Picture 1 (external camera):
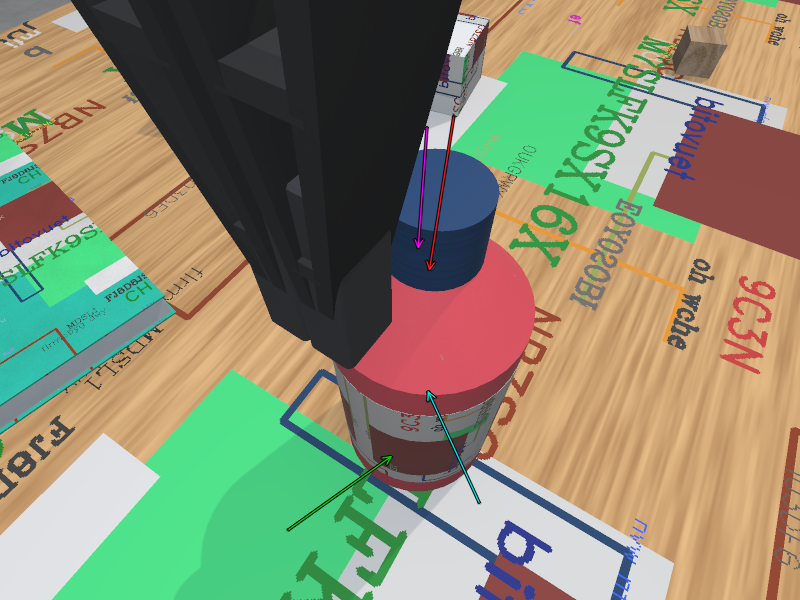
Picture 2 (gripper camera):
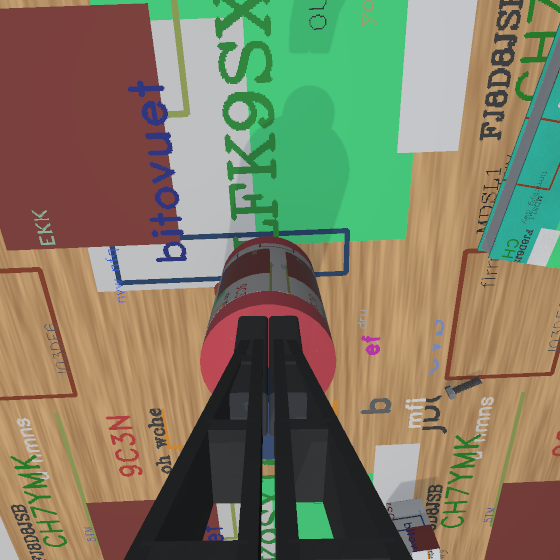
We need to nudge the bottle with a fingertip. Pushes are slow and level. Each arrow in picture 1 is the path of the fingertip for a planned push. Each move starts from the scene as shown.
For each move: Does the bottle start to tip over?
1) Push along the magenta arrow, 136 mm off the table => Yes
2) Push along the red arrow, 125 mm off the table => Yes
